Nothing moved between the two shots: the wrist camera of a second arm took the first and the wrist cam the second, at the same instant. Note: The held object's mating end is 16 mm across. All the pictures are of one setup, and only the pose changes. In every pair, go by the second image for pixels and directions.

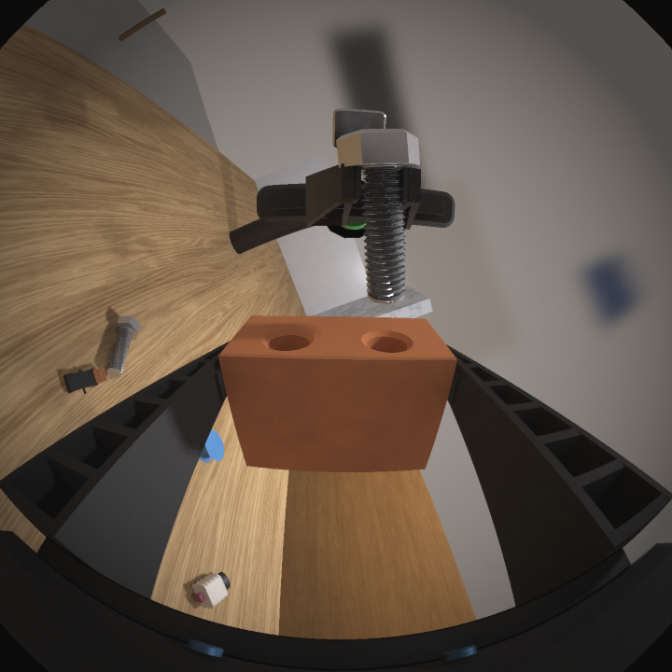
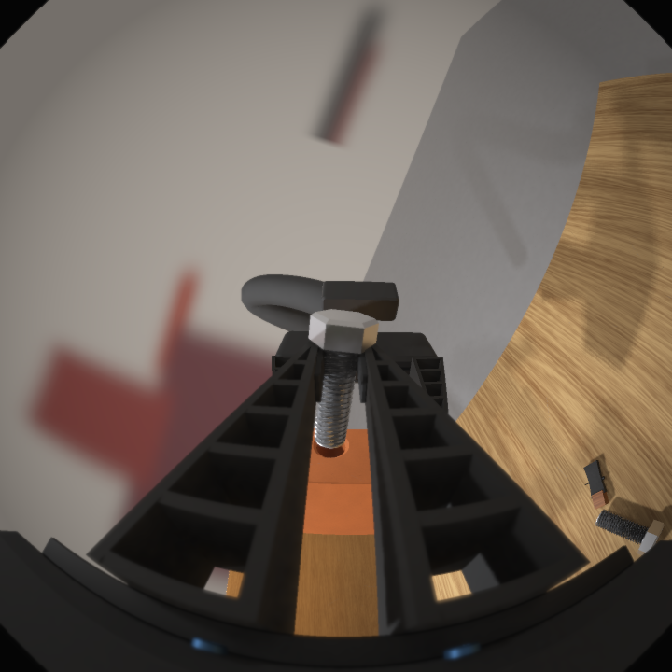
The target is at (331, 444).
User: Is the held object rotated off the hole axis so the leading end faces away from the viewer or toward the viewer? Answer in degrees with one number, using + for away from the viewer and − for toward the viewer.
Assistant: -8
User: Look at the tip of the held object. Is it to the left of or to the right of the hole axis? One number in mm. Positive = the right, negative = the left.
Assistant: -0.6
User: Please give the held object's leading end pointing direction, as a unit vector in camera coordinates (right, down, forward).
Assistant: [-0.11, 0.96, 0.27]

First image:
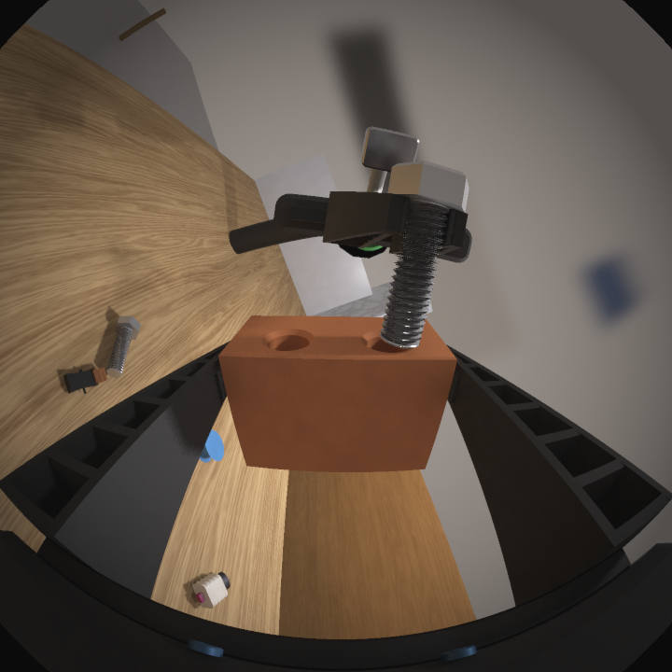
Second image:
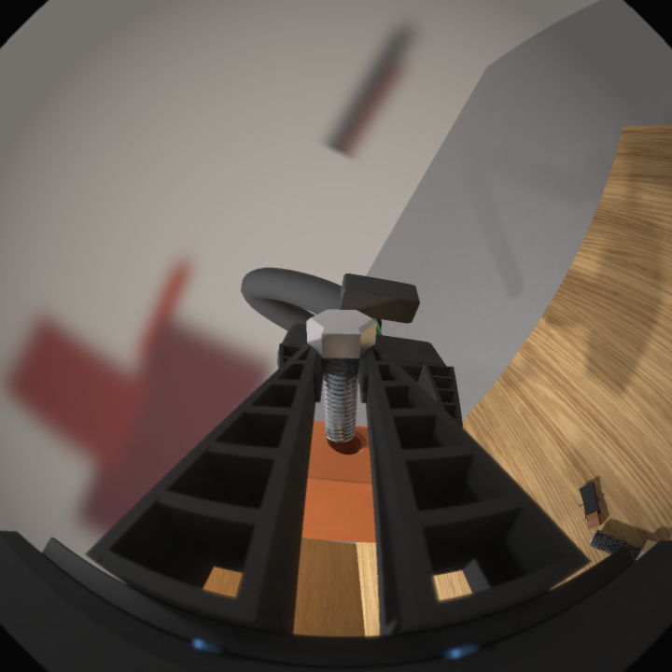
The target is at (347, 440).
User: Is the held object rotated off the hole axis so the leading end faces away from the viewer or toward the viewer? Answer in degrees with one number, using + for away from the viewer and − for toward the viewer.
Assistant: 4
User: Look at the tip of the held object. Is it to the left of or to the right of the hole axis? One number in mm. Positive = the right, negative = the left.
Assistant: -4.3
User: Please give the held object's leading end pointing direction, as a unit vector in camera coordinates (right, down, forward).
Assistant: [0.00, 0.92, 0.40]

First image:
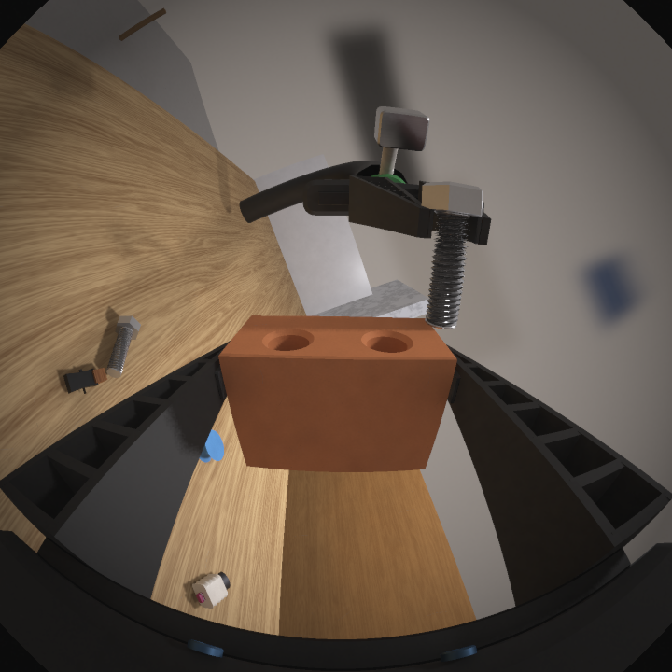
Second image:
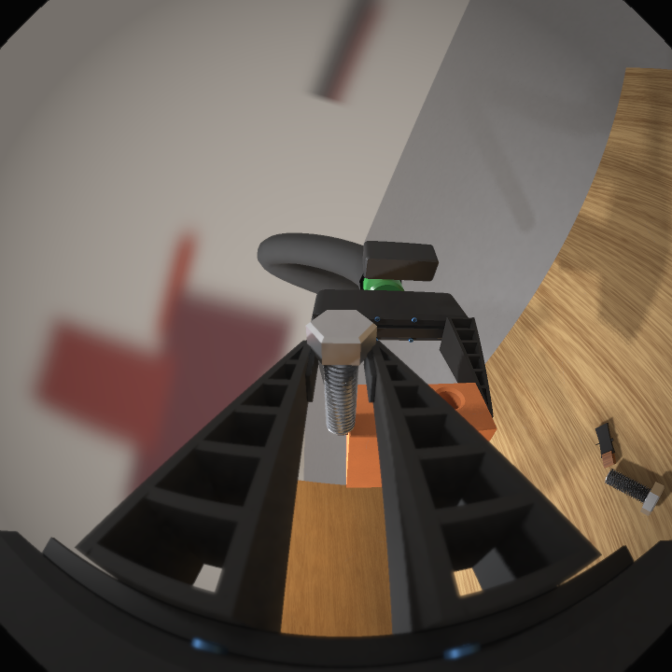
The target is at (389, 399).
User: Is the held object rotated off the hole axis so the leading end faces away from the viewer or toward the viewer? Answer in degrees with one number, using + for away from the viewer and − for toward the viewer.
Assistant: 0
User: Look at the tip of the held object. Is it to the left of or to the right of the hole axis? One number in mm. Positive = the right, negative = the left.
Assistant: -26.2
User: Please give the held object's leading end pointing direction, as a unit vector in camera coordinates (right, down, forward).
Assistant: [0.00, 0.84, 0.54]

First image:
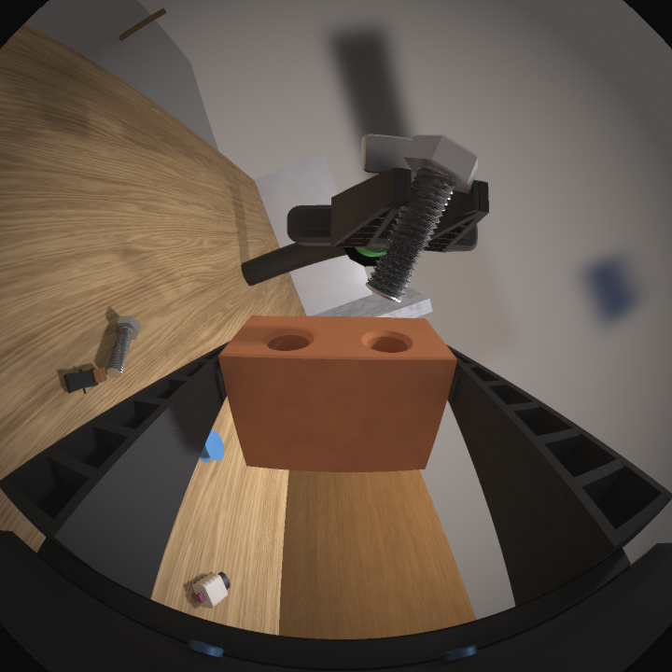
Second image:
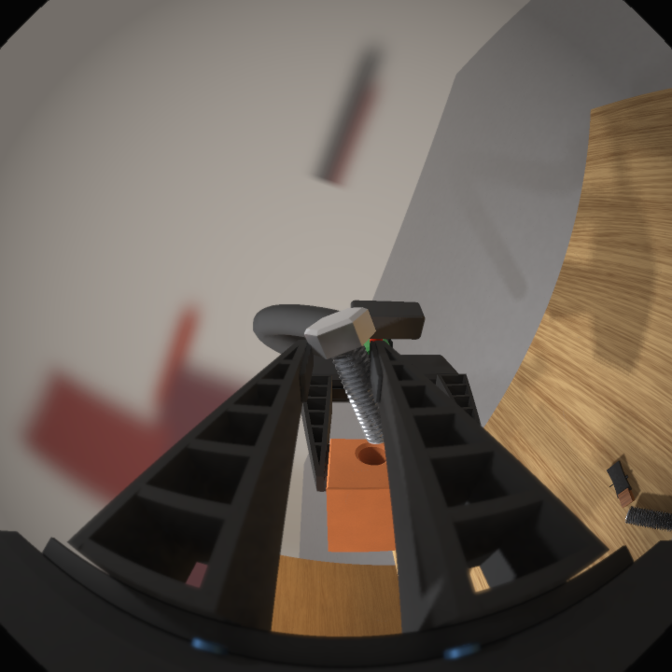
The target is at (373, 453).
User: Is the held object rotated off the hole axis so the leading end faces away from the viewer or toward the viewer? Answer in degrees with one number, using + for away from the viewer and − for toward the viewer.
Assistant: 4
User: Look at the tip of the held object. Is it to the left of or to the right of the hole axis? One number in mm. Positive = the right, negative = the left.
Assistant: 3.1
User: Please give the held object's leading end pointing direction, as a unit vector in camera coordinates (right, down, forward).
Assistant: [0.37, 0.90, 0.25]
